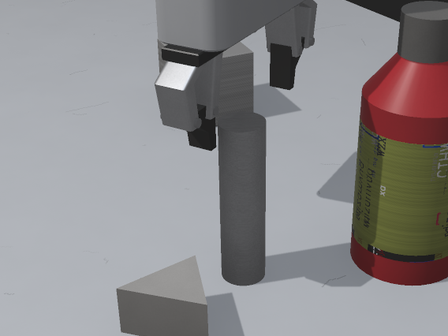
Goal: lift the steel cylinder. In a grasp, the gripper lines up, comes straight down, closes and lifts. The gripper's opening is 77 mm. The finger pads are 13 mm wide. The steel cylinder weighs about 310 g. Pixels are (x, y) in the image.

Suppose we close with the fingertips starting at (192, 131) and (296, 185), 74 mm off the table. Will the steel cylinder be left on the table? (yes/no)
no
